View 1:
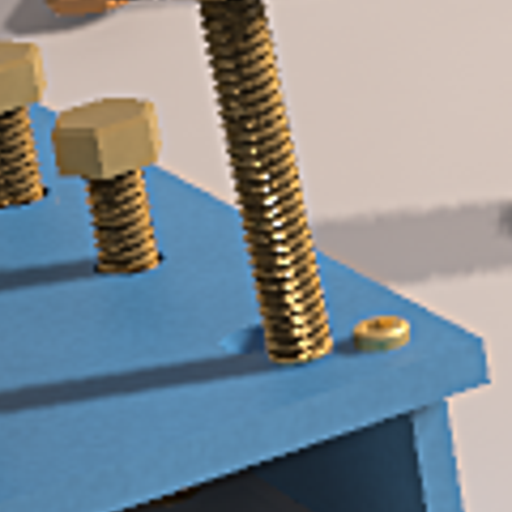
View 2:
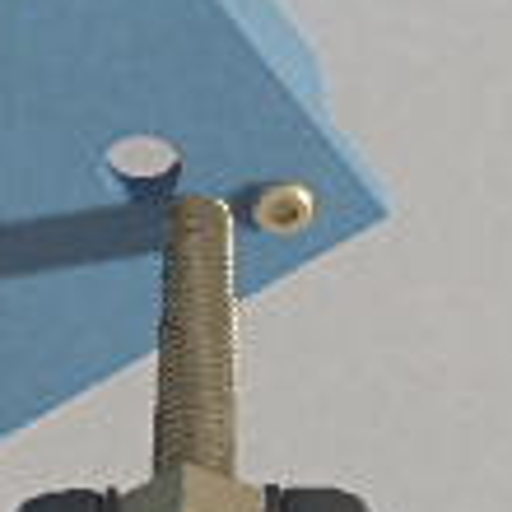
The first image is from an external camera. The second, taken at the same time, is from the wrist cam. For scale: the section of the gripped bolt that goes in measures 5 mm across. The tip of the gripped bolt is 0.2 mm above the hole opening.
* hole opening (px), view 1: [257, 338]
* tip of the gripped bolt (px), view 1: [300, 352]
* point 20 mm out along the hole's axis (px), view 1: [213, 84]
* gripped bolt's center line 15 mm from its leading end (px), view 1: [262, 161]
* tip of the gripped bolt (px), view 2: [198, 221]
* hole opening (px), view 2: [141, 170]
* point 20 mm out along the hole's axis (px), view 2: [136, 356]
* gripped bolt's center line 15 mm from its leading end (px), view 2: [195, 359]
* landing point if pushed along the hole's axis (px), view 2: [198, 219]
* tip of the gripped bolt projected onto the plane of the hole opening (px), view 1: [301, 355]
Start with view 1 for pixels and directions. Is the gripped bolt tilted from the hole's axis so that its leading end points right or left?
right
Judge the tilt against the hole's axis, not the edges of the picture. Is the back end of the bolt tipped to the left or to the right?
left
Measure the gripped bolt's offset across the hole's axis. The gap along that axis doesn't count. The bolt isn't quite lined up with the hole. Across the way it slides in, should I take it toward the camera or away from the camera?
away
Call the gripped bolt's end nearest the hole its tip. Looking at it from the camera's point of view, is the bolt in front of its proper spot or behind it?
front
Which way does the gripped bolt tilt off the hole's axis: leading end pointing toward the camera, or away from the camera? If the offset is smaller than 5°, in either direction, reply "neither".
neither
